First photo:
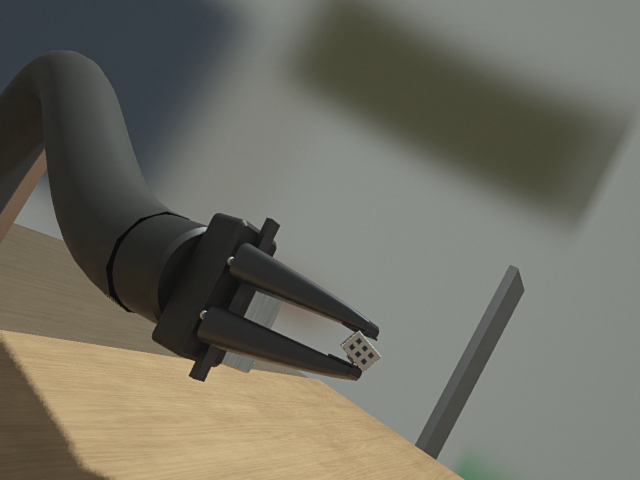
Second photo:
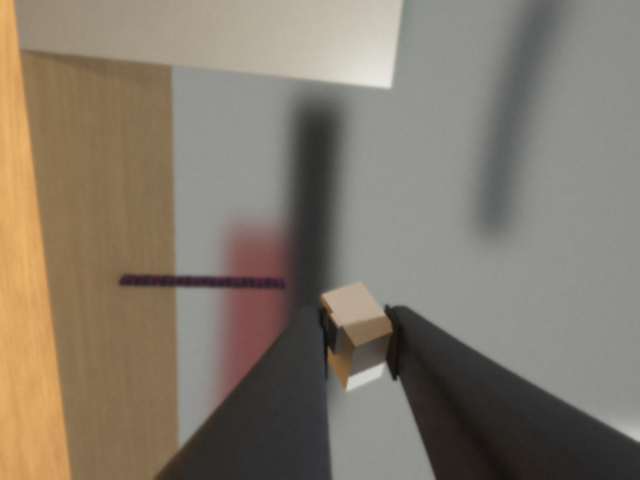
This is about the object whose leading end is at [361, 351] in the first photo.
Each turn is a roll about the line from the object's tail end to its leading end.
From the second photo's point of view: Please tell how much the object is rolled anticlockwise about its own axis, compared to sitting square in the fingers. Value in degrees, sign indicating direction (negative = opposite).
25.8
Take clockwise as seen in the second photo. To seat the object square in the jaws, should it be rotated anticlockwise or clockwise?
clockwise
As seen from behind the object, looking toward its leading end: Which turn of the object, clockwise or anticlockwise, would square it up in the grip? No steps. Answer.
clockwise
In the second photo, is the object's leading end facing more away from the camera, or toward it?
away
